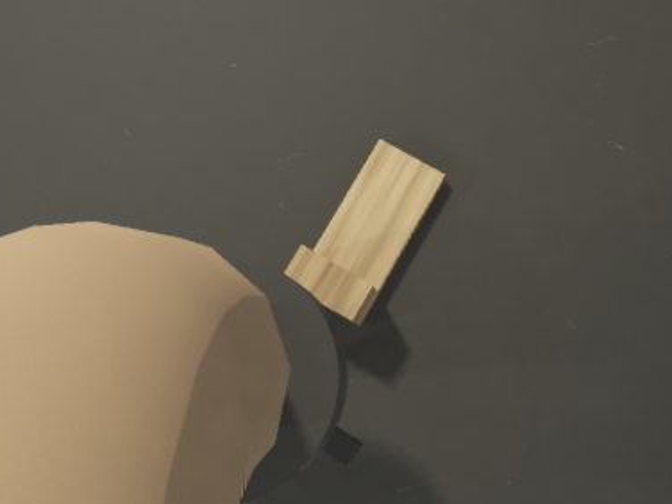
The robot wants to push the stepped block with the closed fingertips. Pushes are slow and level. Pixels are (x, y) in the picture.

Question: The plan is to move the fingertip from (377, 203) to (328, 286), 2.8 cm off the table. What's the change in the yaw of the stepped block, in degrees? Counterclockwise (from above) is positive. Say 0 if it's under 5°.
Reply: 0
